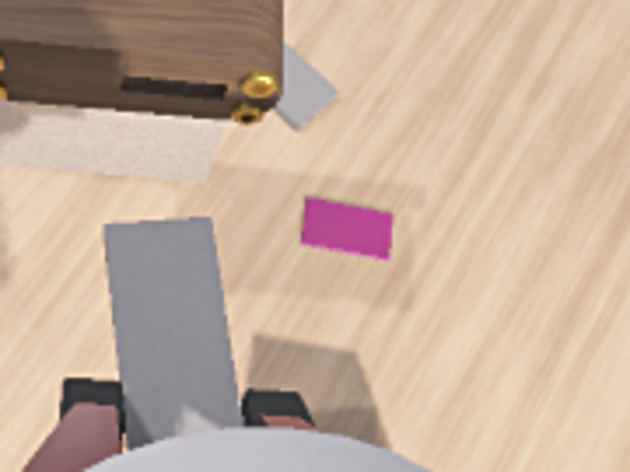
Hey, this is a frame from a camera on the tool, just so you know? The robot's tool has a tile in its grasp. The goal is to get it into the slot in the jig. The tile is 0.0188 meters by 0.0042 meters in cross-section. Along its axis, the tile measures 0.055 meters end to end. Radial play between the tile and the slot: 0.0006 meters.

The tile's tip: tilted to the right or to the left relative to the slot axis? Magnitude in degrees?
9° left

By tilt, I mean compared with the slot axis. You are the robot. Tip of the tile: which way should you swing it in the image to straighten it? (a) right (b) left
a

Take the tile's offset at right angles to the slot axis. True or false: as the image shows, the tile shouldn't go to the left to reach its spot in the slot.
True

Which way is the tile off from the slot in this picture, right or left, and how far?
Left, 2 mm

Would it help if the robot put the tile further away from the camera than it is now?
Yes

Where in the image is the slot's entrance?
[174, 88]

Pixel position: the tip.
[156, 224]

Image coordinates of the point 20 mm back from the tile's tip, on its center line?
[171, 333]

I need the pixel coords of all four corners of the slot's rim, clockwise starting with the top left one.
[122, 75], [228, 85], [223, 100], [120, 91]

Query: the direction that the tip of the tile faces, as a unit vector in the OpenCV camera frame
[-0.12, -0.95, 0.29]

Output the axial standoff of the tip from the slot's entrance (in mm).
30

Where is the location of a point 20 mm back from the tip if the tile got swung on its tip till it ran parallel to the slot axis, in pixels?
[152, 333]

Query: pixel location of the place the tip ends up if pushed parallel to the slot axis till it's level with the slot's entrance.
[162, 74]
